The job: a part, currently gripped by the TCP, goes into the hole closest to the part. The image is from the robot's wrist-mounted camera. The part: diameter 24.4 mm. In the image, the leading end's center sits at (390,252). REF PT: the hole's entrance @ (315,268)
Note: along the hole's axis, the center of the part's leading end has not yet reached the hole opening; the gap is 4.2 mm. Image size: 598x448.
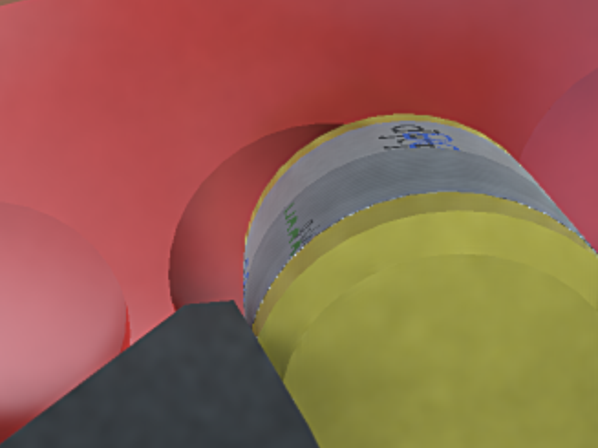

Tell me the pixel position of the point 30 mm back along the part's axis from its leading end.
(448,407)

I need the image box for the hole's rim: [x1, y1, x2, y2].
[168, 124, 464, 400]

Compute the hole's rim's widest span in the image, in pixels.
300 px

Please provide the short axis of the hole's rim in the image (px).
271 px

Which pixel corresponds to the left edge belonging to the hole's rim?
(168,267)

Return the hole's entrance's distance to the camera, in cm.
11.1 cm

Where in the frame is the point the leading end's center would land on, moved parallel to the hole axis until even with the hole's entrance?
(377,237)

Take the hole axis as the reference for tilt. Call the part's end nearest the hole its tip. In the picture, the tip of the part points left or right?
right

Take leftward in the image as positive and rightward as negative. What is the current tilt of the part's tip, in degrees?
-8.4°

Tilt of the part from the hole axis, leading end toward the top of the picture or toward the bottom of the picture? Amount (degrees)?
Up, 0.9 degrees

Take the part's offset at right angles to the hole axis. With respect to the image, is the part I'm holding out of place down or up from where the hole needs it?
up

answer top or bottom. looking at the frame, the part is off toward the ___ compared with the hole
top
